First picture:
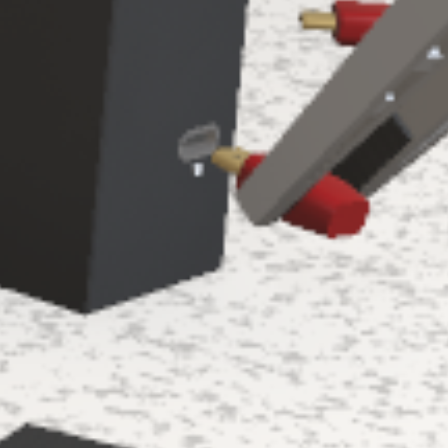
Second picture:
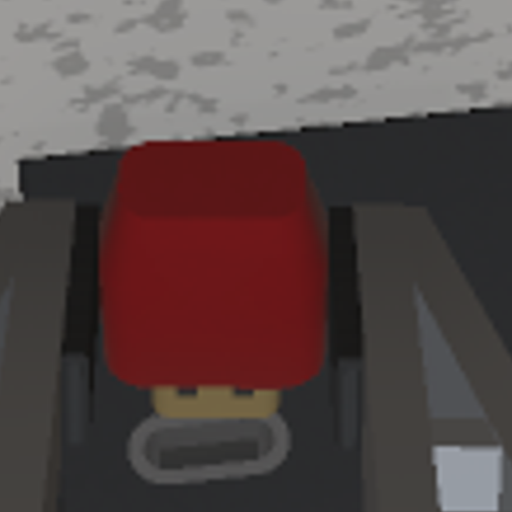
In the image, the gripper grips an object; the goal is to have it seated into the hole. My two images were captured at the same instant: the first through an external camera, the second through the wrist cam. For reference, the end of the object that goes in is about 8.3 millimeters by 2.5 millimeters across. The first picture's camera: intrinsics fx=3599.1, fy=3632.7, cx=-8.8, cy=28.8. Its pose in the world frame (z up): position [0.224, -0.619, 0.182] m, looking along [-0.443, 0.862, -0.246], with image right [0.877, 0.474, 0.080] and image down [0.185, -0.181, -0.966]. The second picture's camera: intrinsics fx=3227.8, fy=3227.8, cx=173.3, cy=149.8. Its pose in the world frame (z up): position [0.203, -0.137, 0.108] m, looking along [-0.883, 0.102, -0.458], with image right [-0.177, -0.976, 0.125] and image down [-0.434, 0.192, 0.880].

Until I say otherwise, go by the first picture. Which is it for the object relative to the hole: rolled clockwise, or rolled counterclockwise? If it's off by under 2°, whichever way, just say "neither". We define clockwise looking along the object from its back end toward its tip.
Clockwise
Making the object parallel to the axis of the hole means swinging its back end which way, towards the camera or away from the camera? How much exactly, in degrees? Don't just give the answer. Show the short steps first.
If it were straight, the object would be seen about 58° from end-on
It's seen about 62° from end-on
Its back end leans 62 - 58 = 4° away from the camera, so its tip points towards the camera
Final answer: Towards, 4°
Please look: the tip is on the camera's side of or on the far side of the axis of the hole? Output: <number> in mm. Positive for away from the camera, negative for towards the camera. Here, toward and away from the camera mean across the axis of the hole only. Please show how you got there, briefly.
The first picture: tip at (225, 154), hole at (199, 142)
The second picture: tip at (215, 403), hole at (209, 444)
Let g be the gap along the axis, d the offset away from the first picture's camera, and s the offset downward in the first picture
s ≈ 0.7 mm
In the first picture it looks 4.5 mm out along the axis: 0.84 g + 0.54 d = 4.5
In the second picture it looks 0.3 mm across the axis (right is positive): -0.99 d + 0.16 s = 0.3
Solving: g = 5.5 mm, d = -0.2 mm
Final answer: -0.2
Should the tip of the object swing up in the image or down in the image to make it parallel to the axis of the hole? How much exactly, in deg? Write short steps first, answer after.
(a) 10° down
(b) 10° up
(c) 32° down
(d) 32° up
Tip at (225, 154)
20 mm back along its center line: (326, 207)
If it were straight, that would be at (330, 185)
The difference has a component of 22.3 px down in the image
At about 6.52 px/mm, that's 22.3 / 6.52 = 3.4 mm
Its back end leans asin(3.4 / 20) = 10° that way, so its tip points up in the image
Final answer: a
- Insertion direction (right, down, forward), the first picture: [-0.78, -0.22, 0.59]
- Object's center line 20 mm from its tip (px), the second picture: (213, 222)
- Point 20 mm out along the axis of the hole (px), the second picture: (213, 320)
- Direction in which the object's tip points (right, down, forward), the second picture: [0.02, 0.61, 0.79]
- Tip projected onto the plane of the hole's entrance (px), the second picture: (214, 435)
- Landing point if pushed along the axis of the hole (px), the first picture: (197, 146)
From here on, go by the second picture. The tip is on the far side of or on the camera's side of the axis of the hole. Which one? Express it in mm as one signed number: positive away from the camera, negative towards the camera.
0.6
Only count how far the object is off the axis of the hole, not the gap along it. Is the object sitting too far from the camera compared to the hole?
Yes
